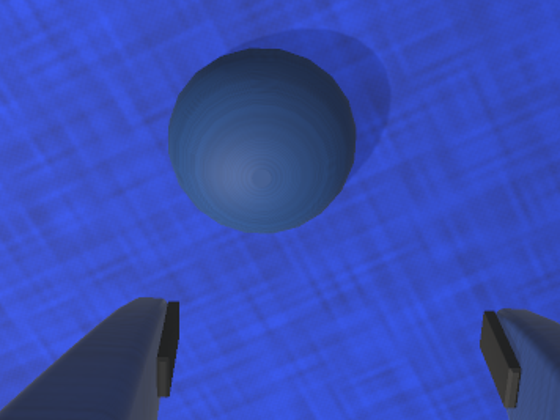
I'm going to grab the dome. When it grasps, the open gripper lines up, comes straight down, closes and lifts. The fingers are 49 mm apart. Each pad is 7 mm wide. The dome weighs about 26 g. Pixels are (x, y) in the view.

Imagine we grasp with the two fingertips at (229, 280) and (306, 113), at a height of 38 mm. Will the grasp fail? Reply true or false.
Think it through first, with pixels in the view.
Way in: clear.
Between the pads: nothing. They close 11 mm short of it.
Answer: true
